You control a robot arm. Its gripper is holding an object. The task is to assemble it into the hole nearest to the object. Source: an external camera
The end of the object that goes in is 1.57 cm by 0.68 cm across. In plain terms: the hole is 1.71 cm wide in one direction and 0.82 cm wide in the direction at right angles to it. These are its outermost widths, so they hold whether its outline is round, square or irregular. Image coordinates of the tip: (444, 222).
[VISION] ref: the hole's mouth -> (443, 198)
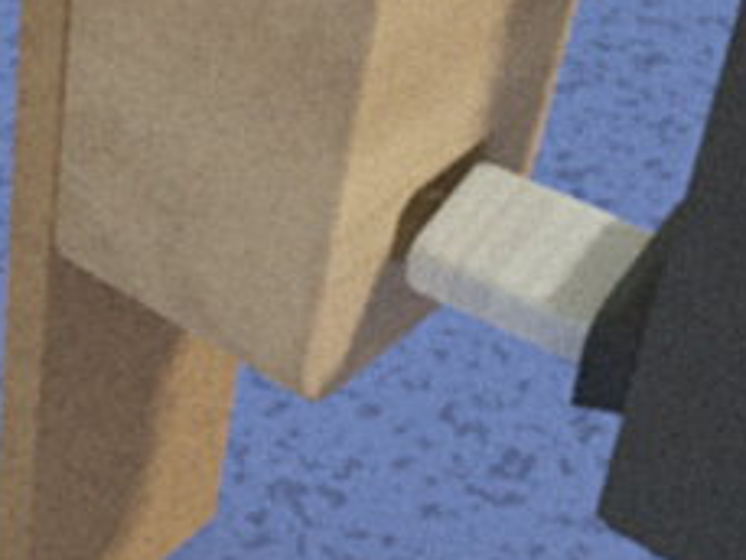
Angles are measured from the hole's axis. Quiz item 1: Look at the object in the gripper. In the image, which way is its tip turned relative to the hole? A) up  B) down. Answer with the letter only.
B
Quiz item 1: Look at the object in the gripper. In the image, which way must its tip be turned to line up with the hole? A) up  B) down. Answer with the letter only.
A
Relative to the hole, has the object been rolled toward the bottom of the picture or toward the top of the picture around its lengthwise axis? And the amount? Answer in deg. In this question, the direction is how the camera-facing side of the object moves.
12 degrees down
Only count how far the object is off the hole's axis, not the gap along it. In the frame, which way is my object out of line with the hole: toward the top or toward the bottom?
bottom
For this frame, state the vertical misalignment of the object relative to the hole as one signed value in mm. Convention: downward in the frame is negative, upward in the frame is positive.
-2.2 mm
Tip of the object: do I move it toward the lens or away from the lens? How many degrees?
Away from the lens, 4°
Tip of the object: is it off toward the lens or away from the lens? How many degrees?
Toward the lens, 4°
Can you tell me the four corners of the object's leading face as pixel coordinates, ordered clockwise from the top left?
(483, 157), (477, 199), (405, 288), (409, 247)
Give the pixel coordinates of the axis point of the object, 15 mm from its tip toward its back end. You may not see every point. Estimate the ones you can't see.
(573, 280)
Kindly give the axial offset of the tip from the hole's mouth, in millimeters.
1.7
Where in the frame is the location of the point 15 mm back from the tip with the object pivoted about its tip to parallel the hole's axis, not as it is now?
(566, 287)
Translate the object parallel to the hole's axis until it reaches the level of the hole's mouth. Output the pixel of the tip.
(431, 216)
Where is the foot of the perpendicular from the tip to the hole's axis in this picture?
(456, 205)
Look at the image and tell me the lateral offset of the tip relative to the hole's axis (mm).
2.3
